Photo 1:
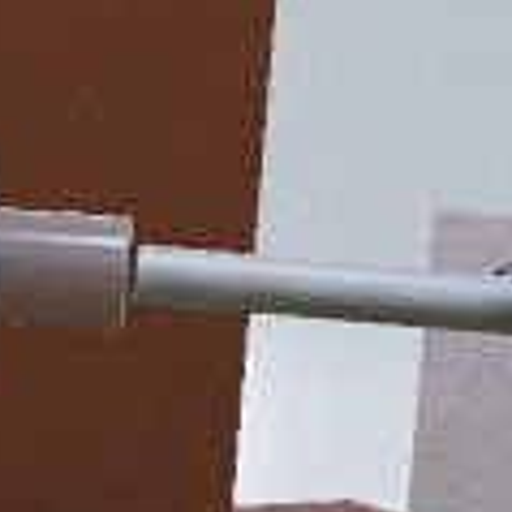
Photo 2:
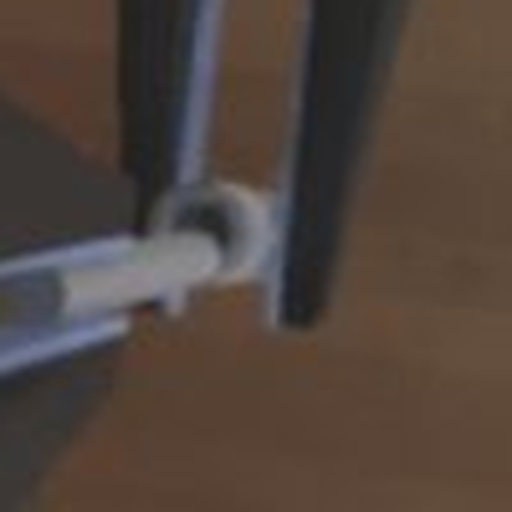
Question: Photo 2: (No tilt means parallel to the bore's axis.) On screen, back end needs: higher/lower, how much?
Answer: Higher, 3°
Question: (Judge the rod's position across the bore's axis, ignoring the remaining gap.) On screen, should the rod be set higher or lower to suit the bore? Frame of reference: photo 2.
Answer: higher
